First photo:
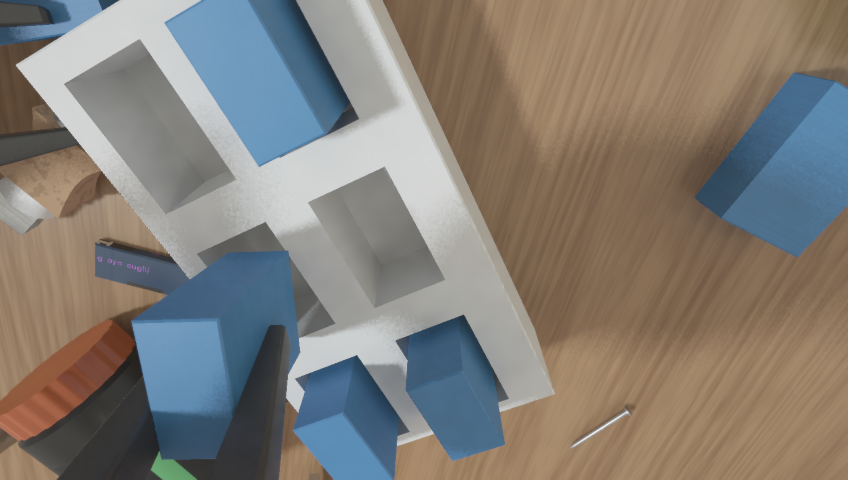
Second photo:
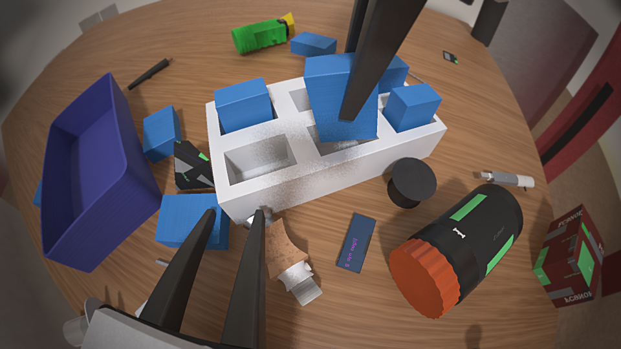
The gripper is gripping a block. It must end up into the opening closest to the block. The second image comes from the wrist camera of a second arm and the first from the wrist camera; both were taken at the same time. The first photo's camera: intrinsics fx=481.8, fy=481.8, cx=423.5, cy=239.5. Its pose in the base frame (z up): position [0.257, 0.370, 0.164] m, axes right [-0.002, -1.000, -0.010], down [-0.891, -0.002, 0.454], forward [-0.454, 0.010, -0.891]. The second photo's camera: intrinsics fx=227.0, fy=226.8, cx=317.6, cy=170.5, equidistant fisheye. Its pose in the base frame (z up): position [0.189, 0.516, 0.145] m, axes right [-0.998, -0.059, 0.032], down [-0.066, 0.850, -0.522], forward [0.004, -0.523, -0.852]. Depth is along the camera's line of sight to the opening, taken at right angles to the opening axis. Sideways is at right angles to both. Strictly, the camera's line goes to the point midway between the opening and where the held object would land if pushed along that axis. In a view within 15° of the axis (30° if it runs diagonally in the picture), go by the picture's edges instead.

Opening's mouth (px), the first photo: x=268, y=290
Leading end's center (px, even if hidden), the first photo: x=265, y=303
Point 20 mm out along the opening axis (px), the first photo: x=247, y=329
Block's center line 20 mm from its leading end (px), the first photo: x=240, y=332
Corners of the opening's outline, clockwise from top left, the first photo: x=196, y=253, x=265, y=221, x=335, y=323, x=271, y=349
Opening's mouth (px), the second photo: x=342, y=132
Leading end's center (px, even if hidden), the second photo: x=347, y=129
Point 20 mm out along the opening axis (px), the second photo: x=346, y=109
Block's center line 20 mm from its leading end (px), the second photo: x=345, y=106
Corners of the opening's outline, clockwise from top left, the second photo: x=306, y=127, x=360, y=112, x=379, y=138, x=321, y=156
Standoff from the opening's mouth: 3.5 mm
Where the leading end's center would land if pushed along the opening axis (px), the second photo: x=347, y=133
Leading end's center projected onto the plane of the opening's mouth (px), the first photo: x=269, y=297
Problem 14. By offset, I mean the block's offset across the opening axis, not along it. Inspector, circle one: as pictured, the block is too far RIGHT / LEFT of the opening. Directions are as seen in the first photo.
Right
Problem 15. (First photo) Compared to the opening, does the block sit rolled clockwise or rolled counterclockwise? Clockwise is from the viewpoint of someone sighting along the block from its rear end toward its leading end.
Clockwise
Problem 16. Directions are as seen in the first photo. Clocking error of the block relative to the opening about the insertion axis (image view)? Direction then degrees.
CW 23 deg
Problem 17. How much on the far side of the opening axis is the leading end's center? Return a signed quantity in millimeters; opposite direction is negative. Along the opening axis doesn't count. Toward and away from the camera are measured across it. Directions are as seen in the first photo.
2.4
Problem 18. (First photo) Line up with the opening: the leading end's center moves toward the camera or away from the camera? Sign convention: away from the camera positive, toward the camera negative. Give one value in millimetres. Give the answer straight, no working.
-2.4
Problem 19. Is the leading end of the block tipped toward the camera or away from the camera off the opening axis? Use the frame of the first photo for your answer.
Away
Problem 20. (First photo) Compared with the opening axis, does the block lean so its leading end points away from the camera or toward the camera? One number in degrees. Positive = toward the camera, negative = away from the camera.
-10
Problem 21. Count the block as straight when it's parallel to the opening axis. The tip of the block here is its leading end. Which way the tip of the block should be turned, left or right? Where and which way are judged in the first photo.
It should be turned to the left.
